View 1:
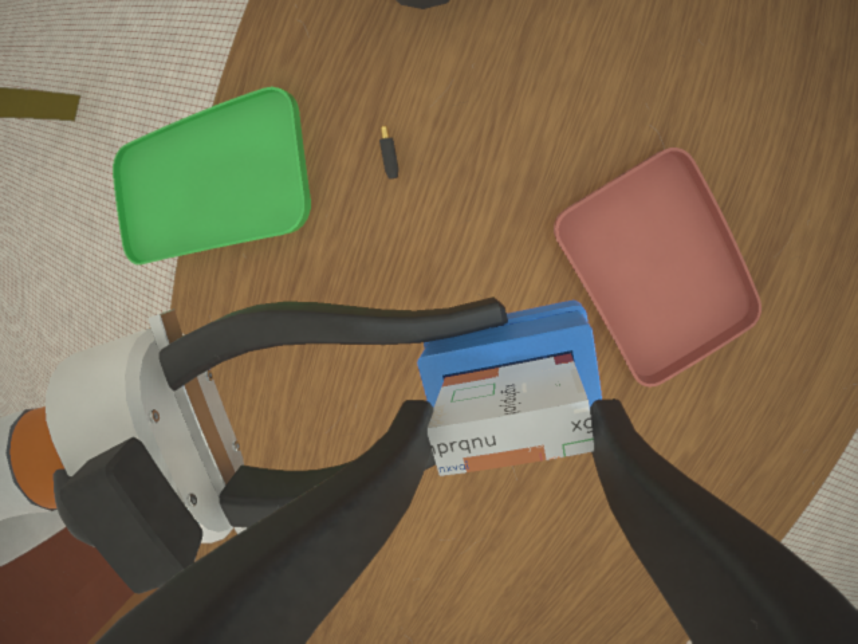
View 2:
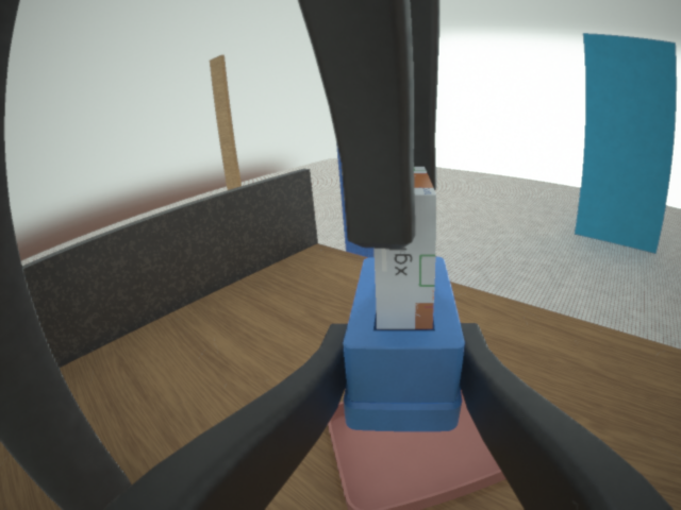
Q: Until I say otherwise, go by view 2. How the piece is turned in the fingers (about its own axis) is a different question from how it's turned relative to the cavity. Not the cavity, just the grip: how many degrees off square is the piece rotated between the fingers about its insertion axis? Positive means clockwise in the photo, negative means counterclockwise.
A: -11°
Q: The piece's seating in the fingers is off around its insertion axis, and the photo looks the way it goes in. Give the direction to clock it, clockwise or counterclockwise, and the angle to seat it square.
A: clockwise, 11°
